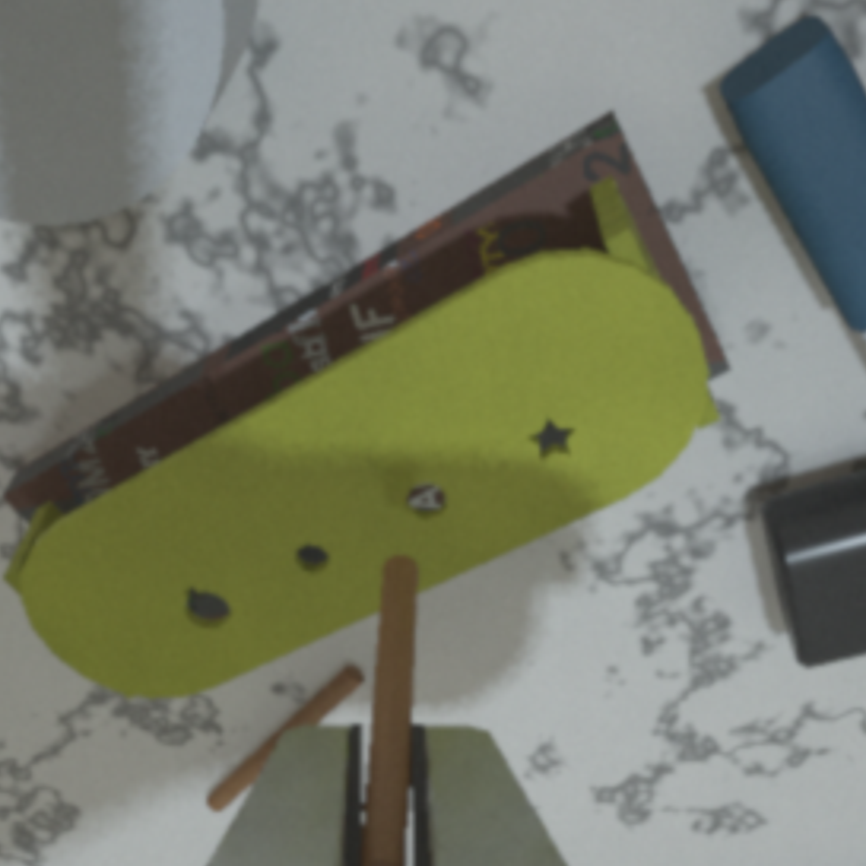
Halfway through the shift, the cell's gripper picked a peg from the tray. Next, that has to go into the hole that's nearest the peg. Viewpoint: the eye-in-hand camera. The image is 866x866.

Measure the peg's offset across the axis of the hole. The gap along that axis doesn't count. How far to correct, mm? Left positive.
-2.9 mm
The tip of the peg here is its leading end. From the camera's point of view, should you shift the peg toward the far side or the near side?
The near side
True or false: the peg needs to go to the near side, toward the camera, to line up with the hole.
True
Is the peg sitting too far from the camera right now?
Yes
